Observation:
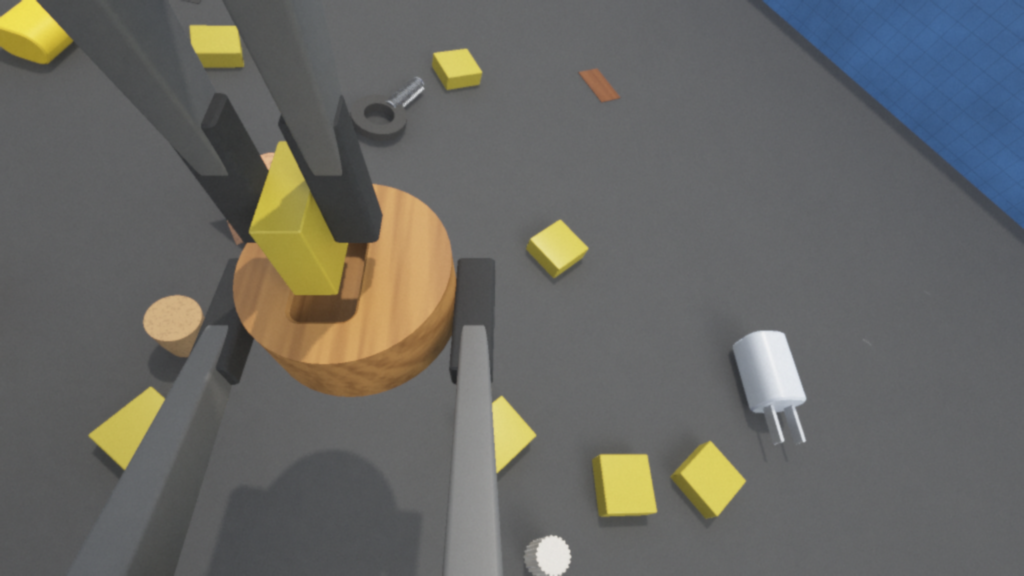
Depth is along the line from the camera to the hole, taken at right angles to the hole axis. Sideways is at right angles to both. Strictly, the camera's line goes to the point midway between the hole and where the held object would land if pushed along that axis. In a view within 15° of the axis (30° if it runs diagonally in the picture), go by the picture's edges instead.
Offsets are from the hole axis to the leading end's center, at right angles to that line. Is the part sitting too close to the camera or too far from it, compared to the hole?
Too far
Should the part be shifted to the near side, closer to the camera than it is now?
Yes
